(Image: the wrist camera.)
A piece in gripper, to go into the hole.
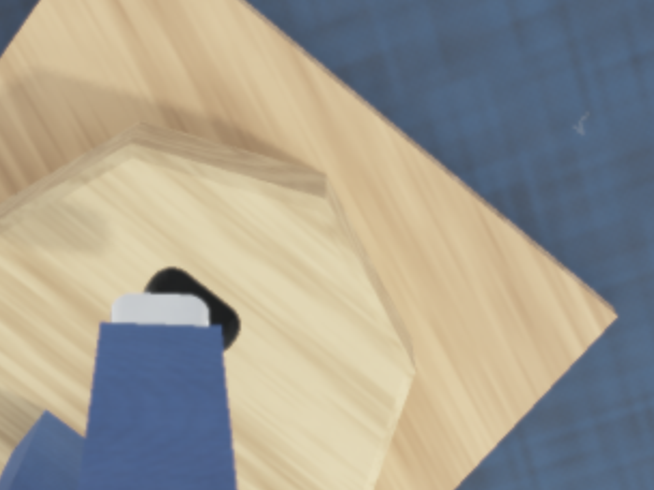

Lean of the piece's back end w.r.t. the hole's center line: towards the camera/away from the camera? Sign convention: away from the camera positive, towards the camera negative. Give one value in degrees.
6

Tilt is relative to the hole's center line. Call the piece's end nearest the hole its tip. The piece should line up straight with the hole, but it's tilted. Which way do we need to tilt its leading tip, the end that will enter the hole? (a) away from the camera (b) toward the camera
a

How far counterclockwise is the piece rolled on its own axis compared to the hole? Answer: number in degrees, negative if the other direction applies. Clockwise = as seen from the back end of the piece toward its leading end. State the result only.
35

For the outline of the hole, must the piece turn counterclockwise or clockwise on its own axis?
clockwise
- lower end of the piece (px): (159,314)
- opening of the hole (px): (192,311)
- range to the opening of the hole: 21.1 cm
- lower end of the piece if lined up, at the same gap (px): (184,344)
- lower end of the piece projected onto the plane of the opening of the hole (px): (168,282)
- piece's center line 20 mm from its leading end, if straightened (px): (142,374)
